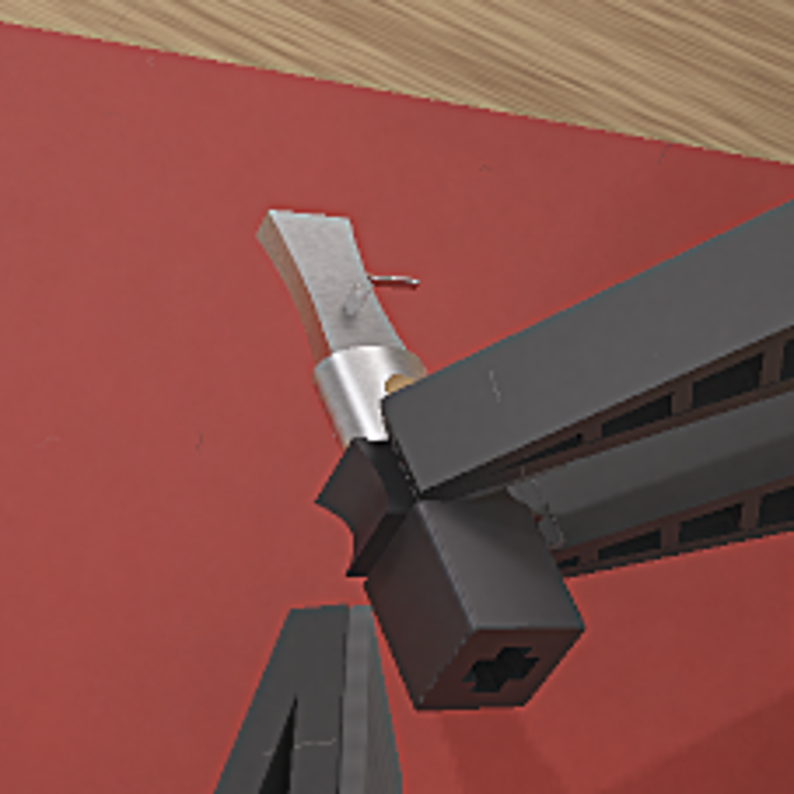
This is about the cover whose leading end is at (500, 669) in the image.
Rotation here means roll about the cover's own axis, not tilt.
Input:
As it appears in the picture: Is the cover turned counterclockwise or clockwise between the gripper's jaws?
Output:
Clockwise

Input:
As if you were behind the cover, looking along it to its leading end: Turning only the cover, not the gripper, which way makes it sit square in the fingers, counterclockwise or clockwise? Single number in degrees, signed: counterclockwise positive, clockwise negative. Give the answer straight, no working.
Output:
-30

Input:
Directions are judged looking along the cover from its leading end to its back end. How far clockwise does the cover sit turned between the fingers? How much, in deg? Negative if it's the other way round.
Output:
+30
